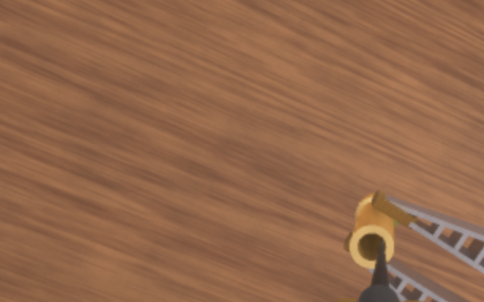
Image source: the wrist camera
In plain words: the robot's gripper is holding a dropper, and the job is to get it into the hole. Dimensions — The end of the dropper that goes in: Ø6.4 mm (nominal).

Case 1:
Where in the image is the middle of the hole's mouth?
(371, 247)

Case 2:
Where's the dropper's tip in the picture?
(382, 242)

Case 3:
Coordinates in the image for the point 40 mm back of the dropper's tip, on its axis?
(379, 297)

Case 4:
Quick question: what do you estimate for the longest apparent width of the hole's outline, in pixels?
29 px

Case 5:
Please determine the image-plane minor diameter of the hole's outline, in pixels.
28 px

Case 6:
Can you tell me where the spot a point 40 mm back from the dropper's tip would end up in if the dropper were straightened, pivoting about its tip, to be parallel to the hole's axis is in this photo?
(378, 281)

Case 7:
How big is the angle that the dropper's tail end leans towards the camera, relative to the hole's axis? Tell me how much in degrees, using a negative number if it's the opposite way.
-6.3

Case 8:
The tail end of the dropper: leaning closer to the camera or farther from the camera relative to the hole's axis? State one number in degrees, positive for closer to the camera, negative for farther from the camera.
-6.3

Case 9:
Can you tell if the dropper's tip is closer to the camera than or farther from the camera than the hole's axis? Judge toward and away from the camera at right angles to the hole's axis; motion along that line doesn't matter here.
closer

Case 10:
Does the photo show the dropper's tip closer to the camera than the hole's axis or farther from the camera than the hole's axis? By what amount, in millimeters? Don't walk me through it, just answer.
closer, 3.0 mm

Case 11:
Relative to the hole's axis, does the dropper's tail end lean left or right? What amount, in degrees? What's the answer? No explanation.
right, 1.2°

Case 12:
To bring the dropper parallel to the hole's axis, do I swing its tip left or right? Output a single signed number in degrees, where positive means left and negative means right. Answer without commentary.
-1.2

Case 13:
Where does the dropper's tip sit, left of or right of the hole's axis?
right

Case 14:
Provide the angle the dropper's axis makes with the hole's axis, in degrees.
6.4°
